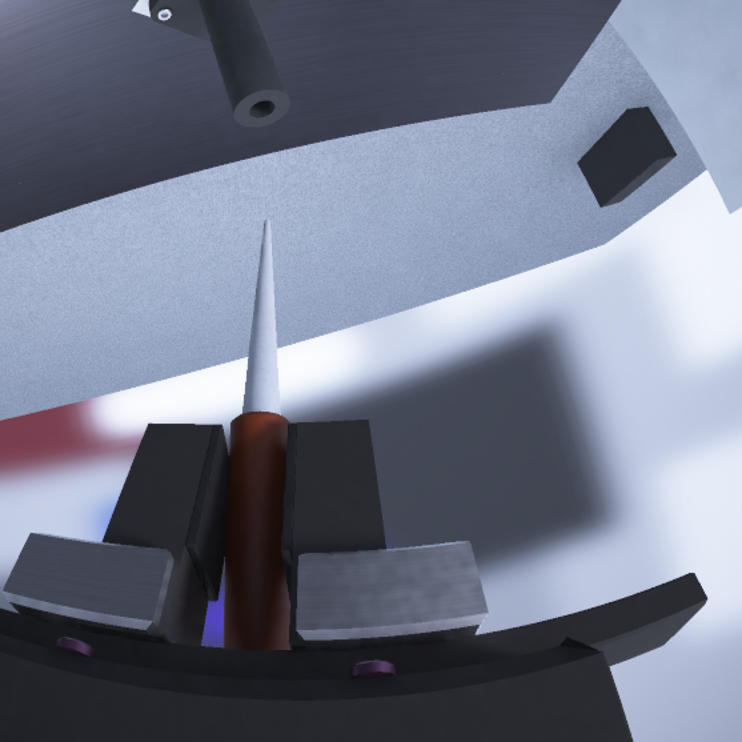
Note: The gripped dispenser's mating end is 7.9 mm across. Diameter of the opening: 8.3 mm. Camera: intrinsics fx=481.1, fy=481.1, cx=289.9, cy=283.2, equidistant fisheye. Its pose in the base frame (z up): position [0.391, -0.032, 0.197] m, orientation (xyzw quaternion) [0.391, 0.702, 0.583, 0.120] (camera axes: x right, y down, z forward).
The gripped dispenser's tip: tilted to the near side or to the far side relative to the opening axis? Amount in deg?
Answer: Far side, 21 deg
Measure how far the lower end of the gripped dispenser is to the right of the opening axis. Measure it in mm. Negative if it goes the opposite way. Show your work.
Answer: Tip at [267, 221], opening at [262, 109]
Gap along the axis ≈ 41.8 mm
Pushed straight in, it lands at [230, 103]
Its miss has a component of 28.3 px left
Scale that way ≈ 3.25 px/mm
Offset = 28.3 / 3.25 = 8.7 mm
Answer: -8.7
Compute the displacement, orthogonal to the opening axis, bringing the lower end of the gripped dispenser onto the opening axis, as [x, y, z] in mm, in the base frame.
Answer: [-1.7, 11.7, 0.0]
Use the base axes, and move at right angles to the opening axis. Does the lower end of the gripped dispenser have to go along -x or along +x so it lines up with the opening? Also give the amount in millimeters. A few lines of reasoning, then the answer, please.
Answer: Move right ≈ 8.7 mm, along [-0.78, 0.63, 0.00]
Move to the far side ≈ 8.0 mm, along [0.63, 0.78, 0.00]
x: 8.7 × -0.78 + 8.0 × 0.63 = -1.7 mm
Answer: -x, 1.7 mm
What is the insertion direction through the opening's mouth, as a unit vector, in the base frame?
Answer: [0.00, 0.00, -1.00]
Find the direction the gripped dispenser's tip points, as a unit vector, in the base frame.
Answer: [0.04, 0.41, -0.91]
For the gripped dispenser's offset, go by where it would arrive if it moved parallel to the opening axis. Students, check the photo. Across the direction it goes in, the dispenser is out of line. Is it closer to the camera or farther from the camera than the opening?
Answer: Closer
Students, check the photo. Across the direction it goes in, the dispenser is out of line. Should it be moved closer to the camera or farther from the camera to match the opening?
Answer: Farther
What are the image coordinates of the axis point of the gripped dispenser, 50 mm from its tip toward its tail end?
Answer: [261, 402]
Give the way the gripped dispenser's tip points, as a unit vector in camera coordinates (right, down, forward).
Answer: [0.00, -0.80, 0.59]
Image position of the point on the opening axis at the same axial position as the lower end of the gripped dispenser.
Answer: [301, 223]
